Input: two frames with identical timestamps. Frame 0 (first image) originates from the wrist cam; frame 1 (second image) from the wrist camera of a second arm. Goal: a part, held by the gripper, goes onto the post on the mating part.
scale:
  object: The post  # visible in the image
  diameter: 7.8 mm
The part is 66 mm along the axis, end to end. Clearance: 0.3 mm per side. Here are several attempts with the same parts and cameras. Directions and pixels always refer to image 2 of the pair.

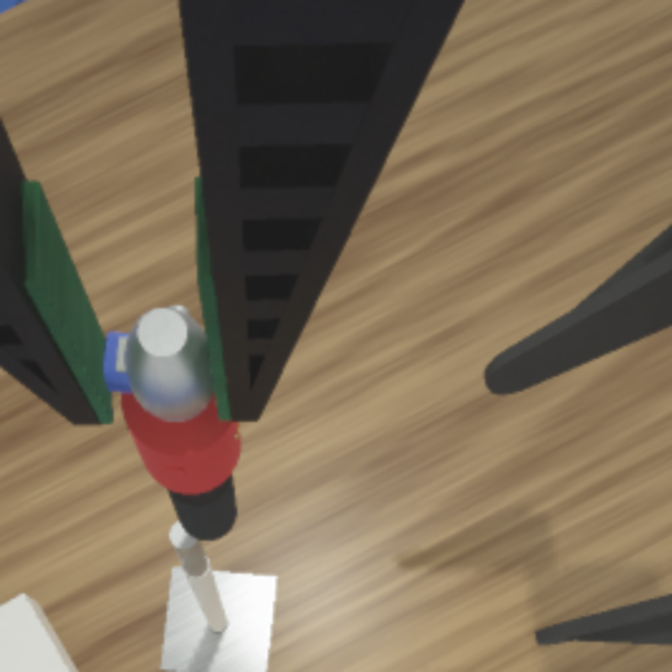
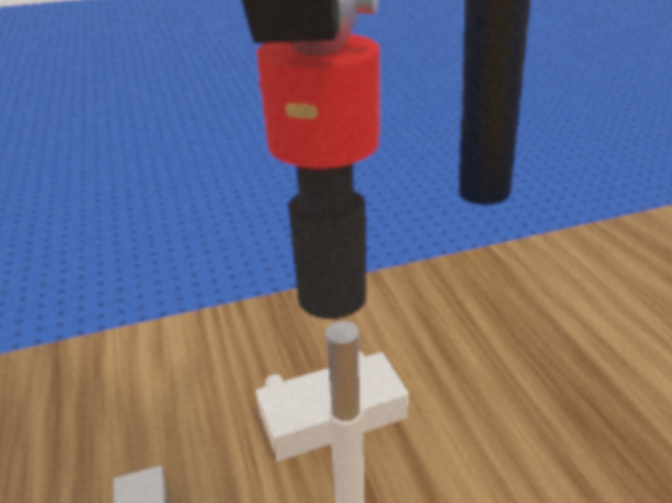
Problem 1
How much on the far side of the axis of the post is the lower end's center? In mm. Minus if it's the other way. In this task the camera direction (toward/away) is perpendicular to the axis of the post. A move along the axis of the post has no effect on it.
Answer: -7.7

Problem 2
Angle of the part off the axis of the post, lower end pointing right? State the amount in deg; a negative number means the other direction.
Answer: 0

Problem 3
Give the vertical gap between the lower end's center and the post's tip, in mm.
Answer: 16.4

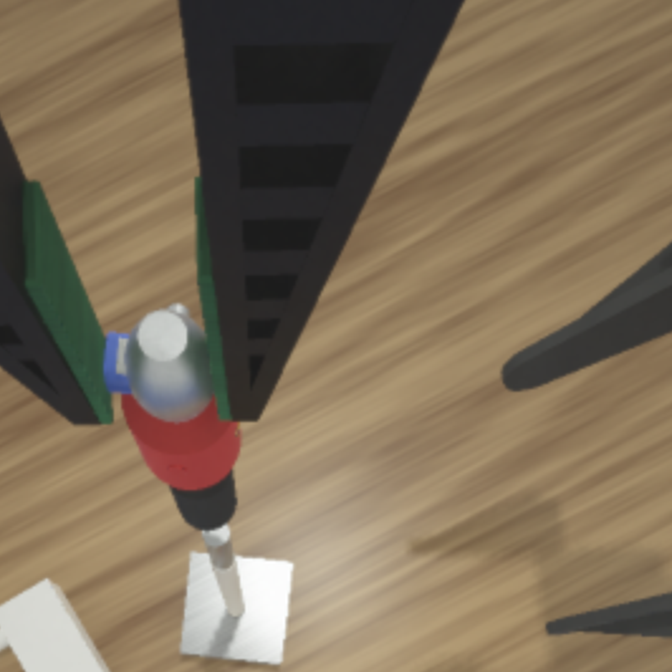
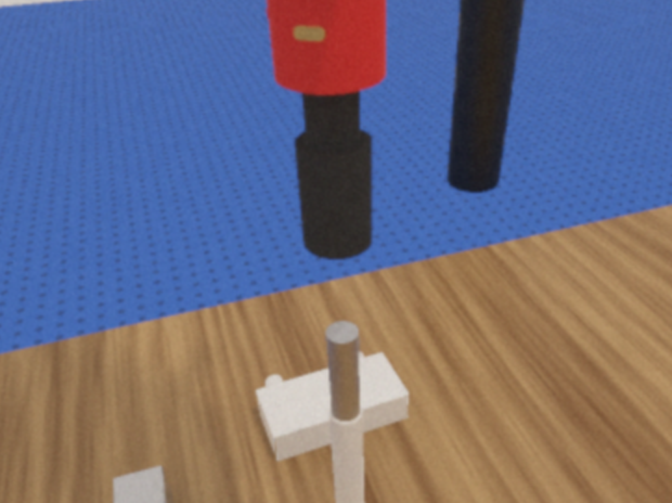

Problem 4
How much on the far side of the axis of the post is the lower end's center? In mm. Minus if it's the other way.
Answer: 0.0

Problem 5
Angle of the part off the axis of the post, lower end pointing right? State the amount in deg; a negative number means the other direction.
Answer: 0

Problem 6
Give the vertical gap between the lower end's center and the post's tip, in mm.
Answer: 25.5

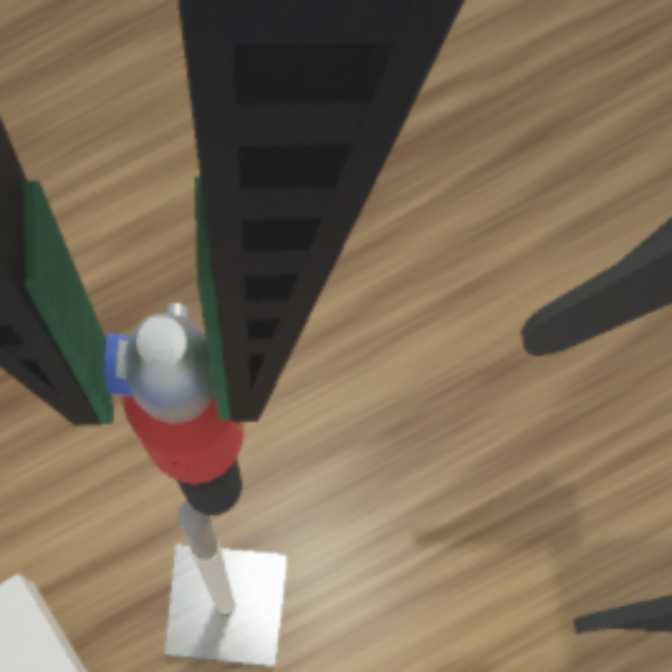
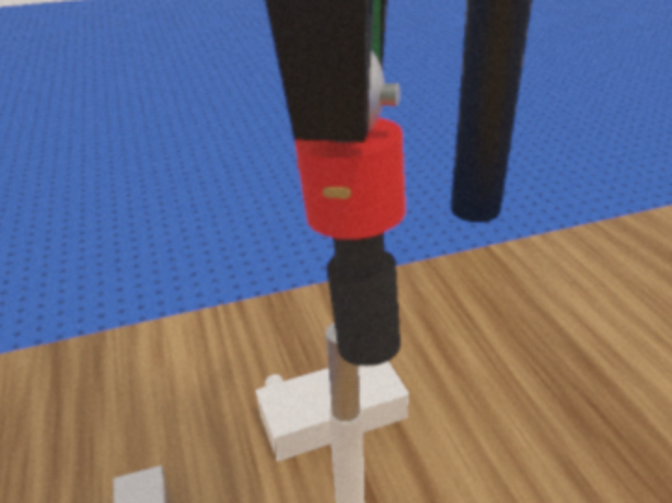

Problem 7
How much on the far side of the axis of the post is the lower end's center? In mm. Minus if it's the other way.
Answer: -5.9

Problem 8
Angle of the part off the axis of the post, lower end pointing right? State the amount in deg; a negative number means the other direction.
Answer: 4

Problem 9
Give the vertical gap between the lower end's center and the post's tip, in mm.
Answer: 0.7

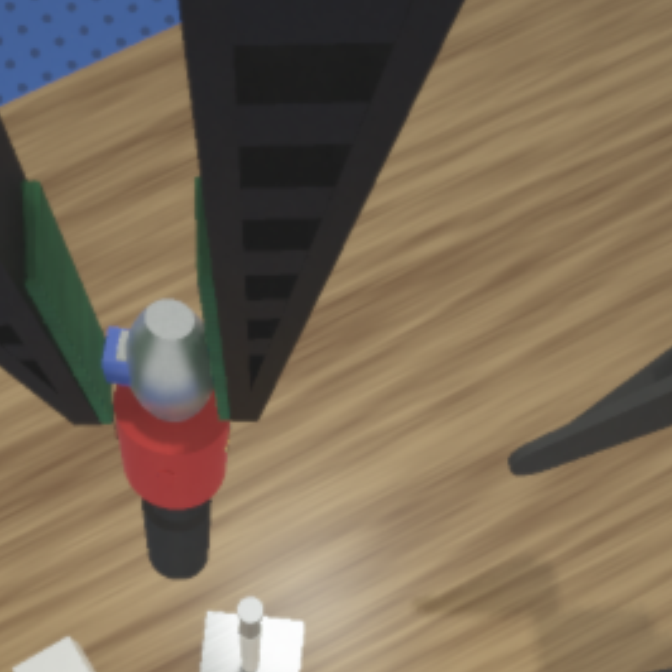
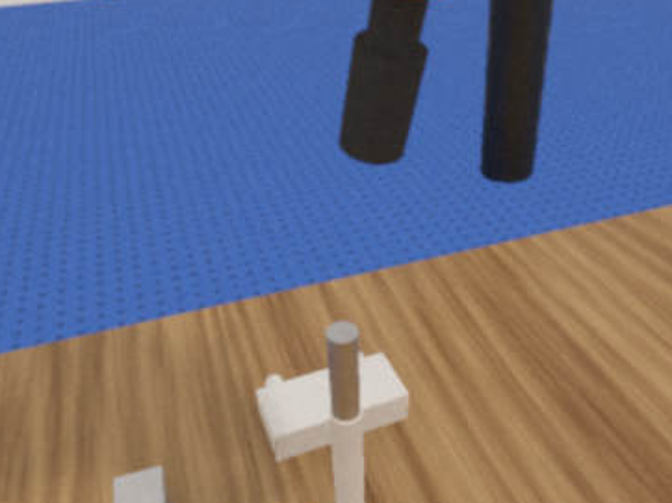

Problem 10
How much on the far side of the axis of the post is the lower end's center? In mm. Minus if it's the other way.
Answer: 16.4

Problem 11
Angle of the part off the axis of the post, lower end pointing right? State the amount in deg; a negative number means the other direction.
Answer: -10

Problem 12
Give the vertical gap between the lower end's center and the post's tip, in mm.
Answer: 38.9

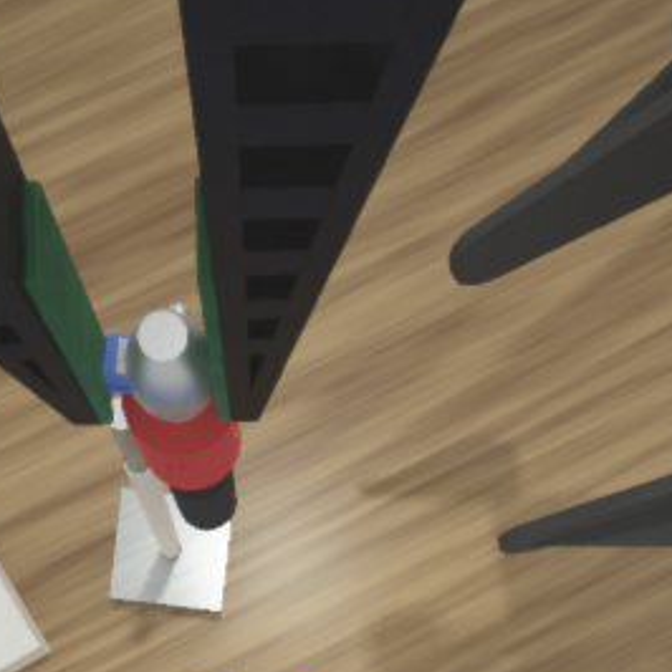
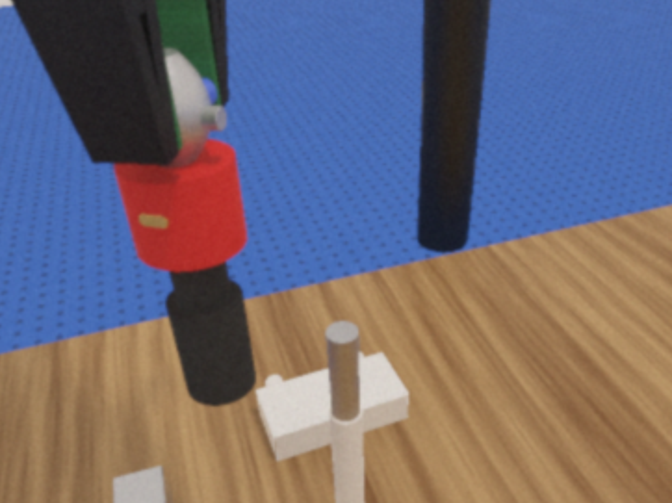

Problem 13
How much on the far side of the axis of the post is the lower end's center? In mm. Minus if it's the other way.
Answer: -13.2

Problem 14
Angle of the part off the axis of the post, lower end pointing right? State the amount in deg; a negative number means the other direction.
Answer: -1

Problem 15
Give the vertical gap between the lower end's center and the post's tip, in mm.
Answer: 2.0

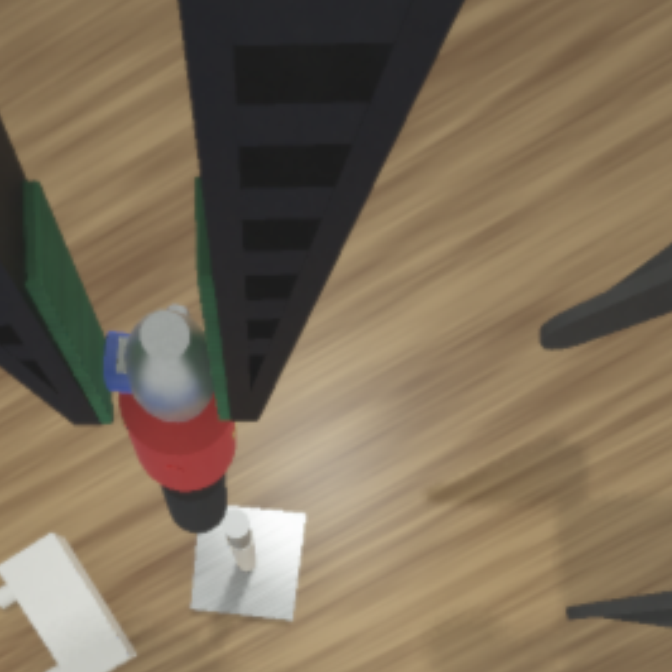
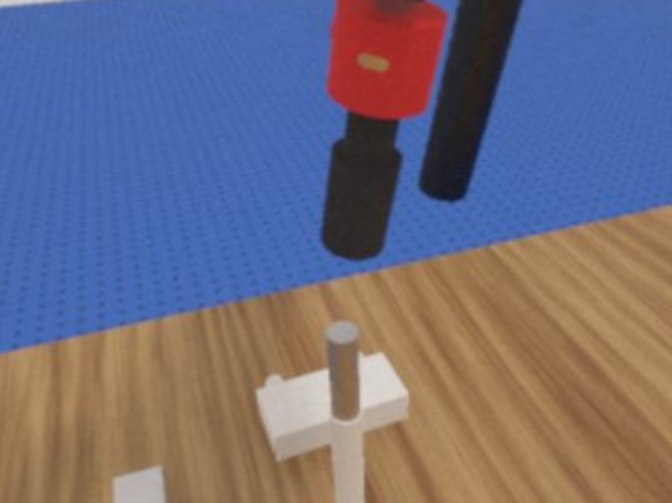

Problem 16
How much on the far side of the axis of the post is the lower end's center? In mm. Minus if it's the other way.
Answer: 8.0

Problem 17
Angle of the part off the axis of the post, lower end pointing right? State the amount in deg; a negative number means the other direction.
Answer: -9

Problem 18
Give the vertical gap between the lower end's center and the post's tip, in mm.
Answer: 20.1
